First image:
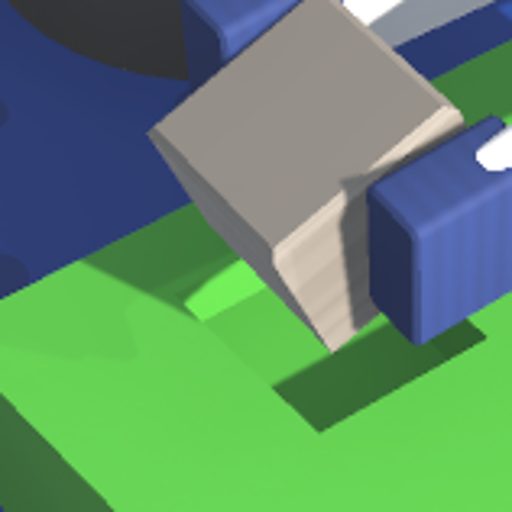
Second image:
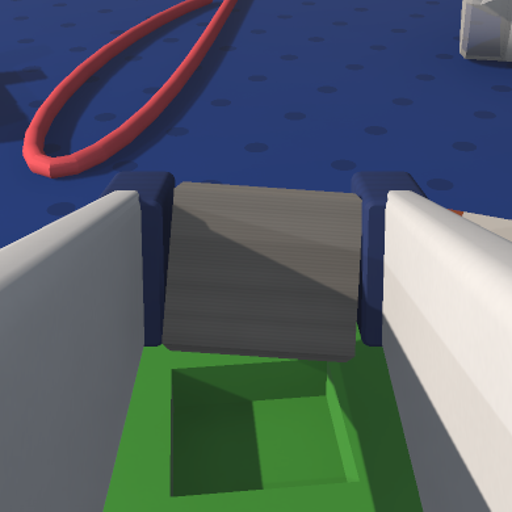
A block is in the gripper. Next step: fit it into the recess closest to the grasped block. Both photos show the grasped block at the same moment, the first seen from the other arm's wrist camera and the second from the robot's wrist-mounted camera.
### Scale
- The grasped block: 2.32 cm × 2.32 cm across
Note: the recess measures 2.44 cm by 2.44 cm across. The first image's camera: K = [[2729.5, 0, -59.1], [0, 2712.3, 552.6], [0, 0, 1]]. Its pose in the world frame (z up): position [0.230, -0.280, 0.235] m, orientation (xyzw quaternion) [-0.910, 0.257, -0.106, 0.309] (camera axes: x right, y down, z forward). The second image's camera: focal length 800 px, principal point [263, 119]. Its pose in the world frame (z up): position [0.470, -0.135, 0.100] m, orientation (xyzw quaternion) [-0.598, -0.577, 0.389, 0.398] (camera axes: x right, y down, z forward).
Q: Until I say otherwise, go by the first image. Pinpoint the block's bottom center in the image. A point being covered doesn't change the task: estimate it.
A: [356, 220]

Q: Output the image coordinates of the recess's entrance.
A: [330, 316]

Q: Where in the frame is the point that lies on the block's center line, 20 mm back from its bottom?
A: [296, 119]

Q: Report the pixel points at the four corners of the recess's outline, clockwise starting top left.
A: [173, 294], [340, 206], [488, 337], [319, 433]

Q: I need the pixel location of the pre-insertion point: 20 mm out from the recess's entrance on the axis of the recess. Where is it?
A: [358, 184]

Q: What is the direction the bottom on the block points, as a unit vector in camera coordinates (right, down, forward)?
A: [0.42, 0.41, 0.81]

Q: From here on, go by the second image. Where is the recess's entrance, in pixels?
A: [257, 420]

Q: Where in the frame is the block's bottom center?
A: [257, 342]

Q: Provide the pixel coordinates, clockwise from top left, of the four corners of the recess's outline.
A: [171, 368], [327, 358], [359, 481], [169, 497]

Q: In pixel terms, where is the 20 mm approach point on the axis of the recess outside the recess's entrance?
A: [255, 302]

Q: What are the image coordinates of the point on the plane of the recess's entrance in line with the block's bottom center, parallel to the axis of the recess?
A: [257, 424]

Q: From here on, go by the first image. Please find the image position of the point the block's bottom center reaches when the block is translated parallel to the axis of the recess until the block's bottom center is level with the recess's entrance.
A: [336, 312]

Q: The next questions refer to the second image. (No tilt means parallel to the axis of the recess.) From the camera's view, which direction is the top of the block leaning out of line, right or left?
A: Right

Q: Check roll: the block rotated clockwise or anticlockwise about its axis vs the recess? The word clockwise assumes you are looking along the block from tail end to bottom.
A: Clockwise

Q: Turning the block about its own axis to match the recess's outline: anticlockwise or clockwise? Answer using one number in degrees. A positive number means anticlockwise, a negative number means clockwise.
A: 6

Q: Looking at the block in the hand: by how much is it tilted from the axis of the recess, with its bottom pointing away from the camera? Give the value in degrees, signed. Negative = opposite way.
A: -29

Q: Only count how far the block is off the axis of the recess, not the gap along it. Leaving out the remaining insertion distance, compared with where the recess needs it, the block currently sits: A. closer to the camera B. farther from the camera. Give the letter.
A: A

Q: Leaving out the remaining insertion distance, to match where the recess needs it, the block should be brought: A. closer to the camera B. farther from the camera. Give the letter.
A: B
